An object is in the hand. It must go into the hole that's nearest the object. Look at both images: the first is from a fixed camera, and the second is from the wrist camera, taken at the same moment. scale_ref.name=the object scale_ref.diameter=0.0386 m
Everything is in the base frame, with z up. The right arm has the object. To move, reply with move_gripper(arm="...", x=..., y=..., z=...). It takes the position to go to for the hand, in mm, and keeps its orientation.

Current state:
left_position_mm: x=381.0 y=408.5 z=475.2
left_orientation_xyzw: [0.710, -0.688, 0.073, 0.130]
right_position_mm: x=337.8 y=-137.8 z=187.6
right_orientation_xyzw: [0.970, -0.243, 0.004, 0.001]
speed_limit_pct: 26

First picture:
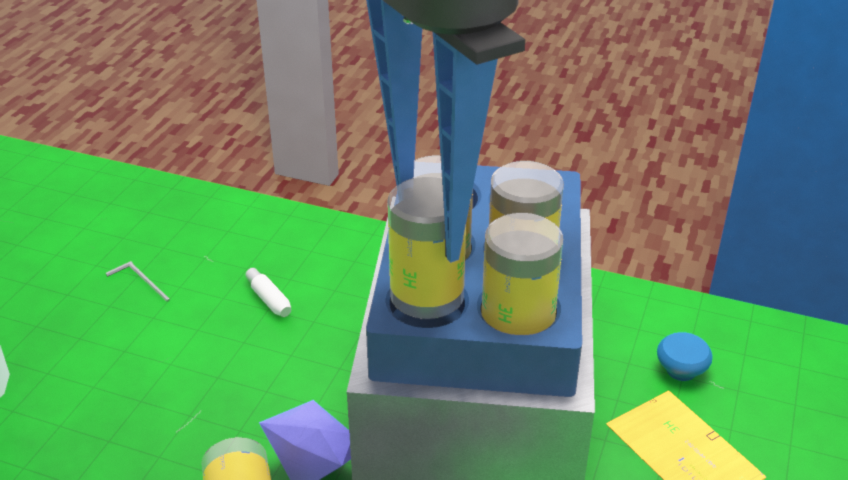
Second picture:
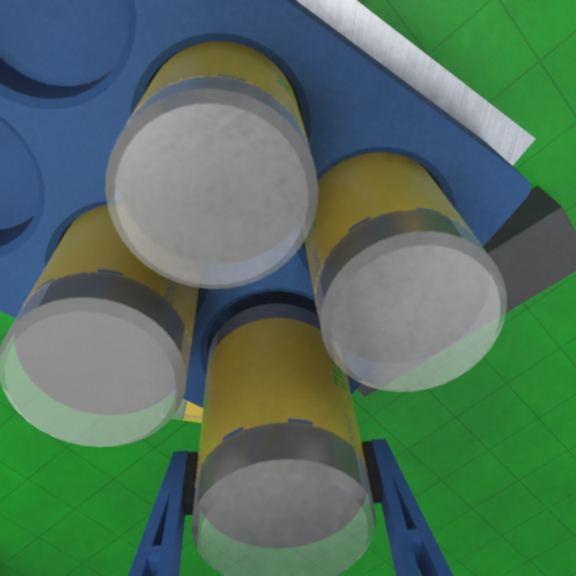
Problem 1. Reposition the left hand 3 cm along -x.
move_gripper(arm="left", x=351.0, y=408.5, z=475.2)
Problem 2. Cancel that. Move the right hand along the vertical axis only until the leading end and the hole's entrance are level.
move_gripper(arm="right", x=337.8, y=-137.8, z=185.7)
